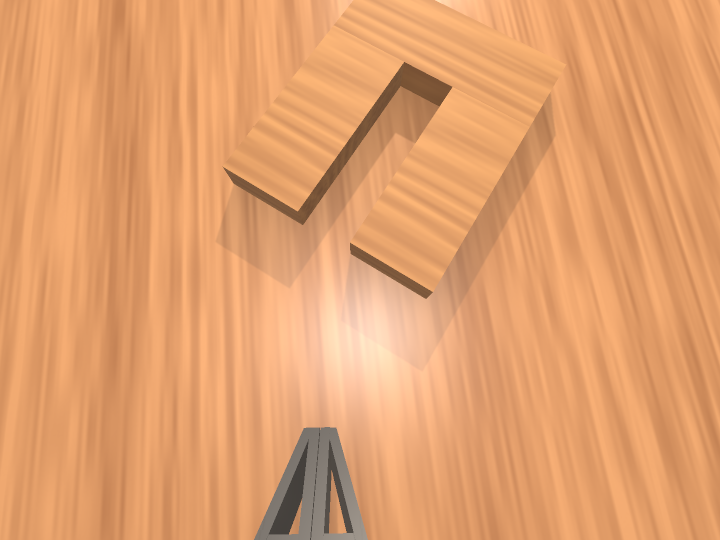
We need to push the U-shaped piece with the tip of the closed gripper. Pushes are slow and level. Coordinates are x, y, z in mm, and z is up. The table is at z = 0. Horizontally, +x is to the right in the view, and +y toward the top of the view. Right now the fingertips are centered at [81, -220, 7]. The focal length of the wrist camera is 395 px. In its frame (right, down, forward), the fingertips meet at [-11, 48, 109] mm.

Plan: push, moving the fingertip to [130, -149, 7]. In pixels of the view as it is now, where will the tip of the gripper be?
[478, 204]

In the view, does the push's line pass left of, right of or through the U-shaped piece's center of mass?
Right of it

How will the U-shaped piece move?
It slides, and turns counterclockwise by about 25° (seen from above).
